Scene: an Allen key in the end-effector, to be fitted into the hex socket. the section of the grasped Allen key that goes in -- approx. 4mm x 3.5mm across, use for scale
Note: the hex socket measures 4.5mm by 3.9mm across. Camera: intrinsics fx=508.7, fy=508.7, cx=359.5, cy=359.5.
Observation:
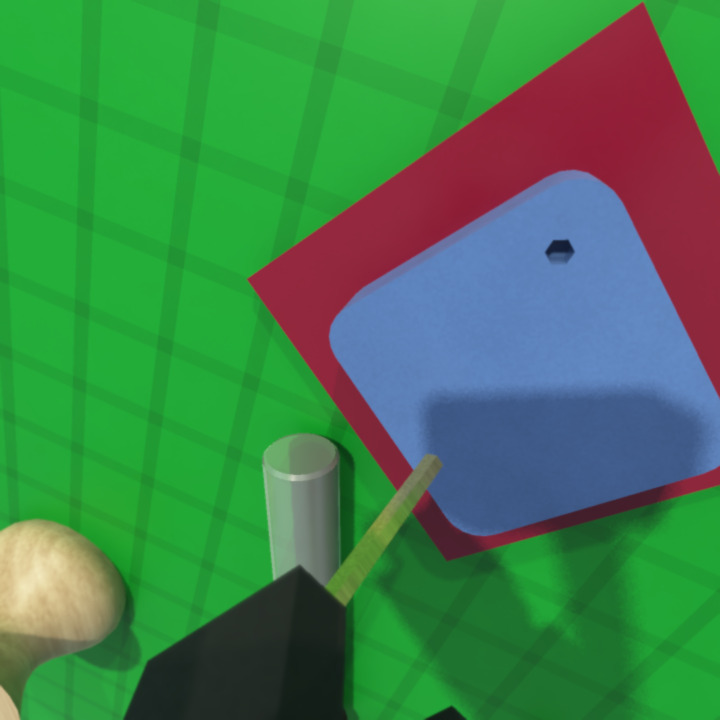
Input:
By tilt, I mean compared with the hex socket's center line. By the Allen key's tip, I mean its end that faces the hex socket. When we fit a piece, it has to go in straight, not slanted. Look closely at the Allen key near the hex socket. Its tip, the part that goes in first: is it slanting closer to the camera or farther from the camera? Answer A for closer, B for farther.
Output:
A

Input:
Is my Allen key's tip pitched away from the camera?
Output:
No.

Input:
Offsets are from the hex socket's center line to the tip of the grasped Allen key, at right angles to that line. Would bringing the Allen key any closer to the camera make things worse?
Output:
No

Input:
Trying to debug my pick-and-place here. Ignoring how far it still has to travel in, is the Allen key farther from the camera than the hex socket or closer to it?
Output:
Farther

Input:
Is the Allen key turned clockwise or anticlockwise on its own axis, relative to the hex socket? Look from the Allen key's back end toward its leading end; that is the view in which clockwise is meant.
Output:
Anticlockwise

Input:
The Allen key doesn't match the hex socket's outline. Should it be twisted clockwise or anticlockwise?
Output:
clockwise

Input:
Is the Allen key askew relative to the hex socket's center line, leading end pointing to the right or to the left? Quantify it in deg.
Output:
16.5° right

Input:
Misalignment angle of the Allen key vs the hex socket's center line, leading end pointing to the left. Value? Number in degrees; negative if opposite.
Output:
-16.5
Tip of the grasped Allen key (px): (433, 461)
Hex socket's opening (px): (559, 252)
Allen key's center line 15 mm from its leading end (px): (392, 517)
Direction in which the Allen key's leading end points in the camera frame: [0.52, -0.43, 0.74]
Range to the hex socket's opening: 8.9 cm
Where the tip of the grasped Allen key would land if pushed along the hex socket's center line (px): (441, 426)
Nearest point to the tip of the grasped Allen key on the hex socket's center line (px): (566, 271)
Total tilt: 16.8°
